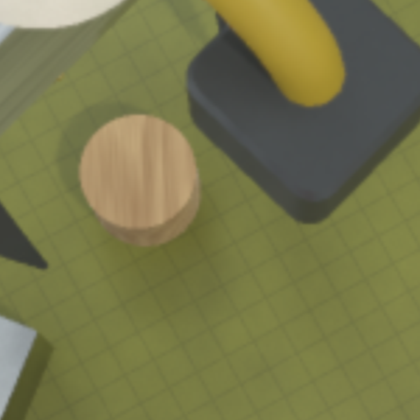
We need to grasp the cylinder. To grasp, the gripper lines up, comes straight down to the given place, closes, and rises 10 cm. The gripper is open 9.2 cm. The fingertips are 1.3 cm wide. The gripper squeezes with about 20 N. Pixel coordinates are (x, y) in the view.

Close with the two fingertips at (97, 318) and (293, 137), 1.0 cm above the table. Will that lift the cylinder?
No.
